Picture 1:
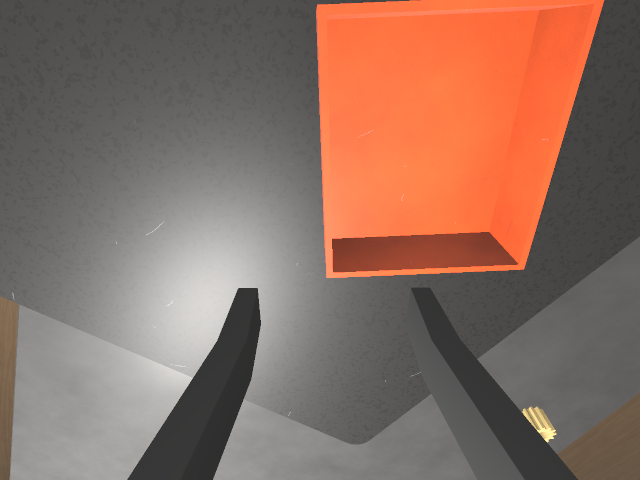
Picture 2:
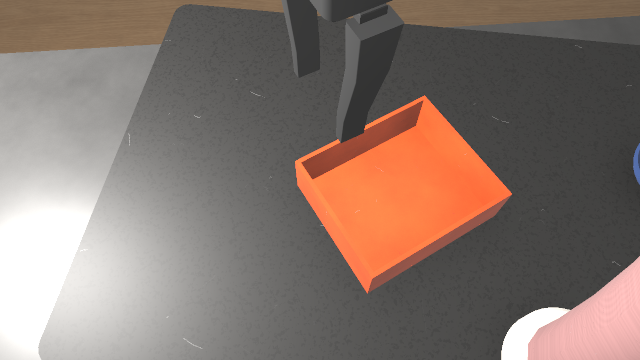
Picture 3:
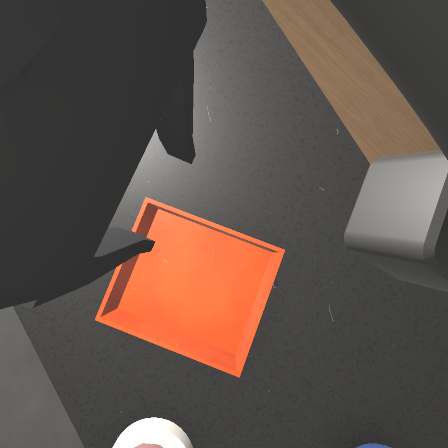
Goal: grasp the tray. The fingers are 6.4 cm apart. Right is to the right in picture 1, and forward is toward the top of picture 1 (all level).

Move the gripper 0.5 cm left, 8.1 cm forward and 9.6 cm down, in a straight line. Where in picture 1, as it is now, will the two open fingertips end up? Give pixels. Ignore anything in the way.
[259, 78] and [375, 80]

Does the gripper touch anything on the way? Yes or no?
No
